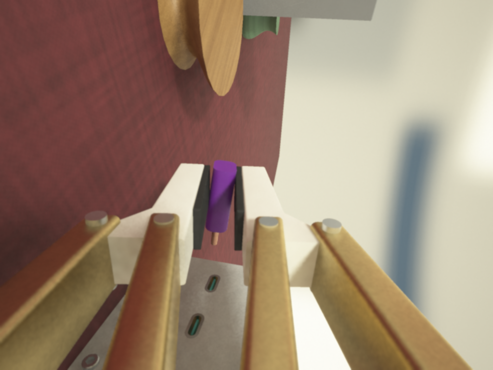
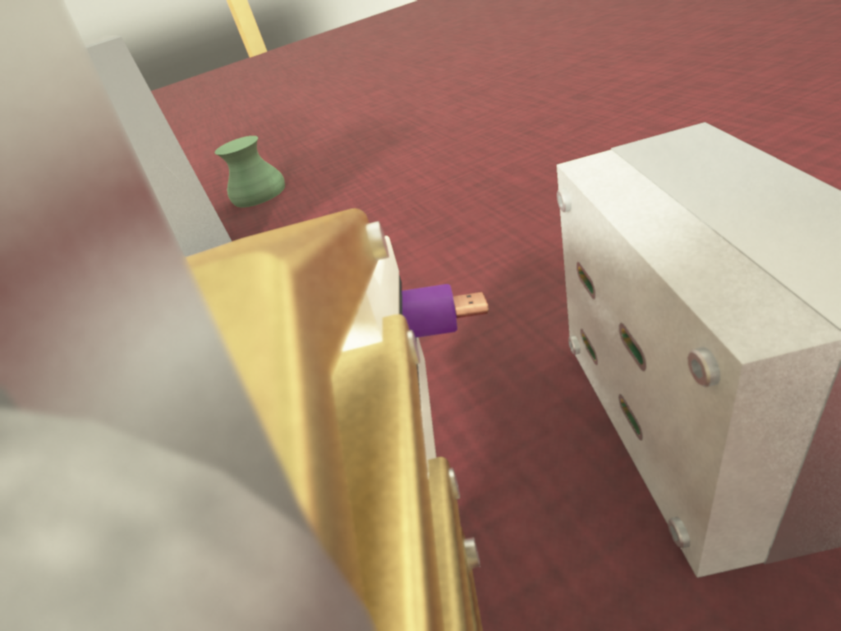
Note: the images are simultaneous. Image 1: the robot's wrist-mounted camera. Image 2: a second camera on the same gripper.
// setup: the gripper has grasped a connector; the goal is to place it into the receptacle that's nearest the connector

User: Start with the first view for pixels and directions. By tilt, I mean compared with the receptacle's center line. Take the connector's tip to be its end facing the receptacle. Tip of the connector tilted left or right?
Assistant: Left
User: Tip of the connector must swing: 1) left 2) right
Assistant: 2
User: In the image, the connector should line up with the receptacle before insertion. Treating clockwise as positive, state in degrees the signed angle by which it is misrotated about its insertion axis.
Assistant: -13°
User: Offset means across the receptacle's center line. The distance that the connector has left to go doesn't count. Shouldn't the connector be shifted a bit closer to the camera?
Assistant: Yes
